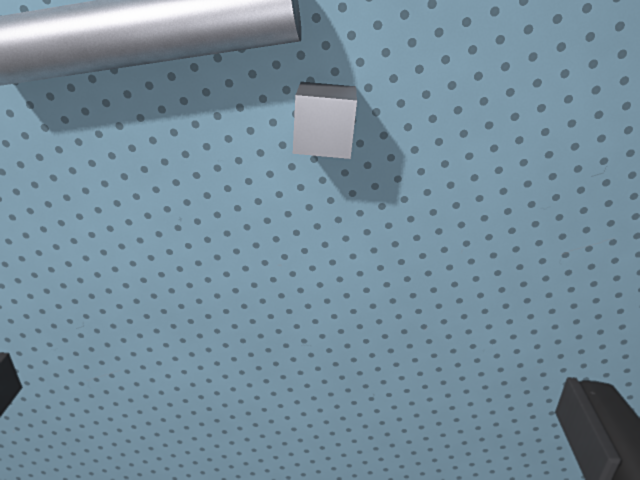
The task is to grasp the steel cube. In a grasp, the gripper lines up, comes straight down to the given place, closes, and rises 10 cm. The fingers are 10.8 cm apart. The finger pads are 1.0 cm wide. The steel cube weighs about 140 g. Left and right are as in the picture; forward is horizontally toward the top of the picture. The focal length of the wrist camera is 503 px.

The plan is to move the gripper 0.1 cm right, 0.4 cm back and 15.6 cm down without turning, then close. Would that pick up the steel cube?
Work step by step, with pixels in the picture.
Open fingertips: (209, 138) and (439, 144)
Their height above the table: 1.4 cm
Way in: clear.
The fingers overlap it by 1.2 cm from their tips.
Width at the pads: 2.6 cm
Once gripped, the pads press on it head-on.
Weight: about 140 g
Center of mass: (325, 119), 1.1 cm horizontally from the middle of where it's gripped
The pads can hold that.
Answer: Yes.
